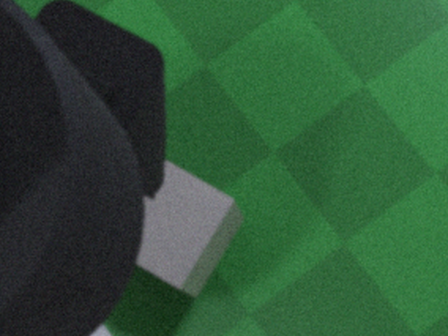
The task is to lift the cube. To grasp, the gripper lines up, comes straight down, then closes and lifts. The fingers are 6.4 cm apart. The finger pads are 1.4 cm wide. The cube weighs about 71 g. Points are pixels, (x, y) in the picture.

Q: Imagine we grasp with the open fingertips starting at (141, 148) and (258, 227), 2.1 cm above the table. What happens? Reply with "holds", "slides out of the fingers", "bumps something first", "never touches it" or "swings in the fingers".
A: holds
